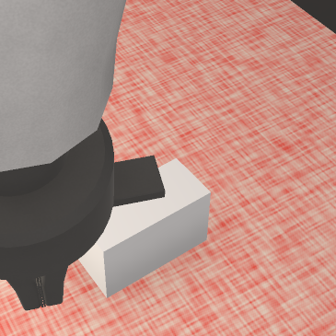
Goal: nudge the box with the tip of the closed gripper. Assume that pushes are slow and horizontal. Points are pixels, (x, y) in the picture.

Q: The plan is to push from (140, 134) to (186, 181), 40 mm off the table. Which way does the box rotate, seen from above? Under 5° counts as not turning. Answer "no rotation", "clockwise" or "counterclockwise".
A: clockwise
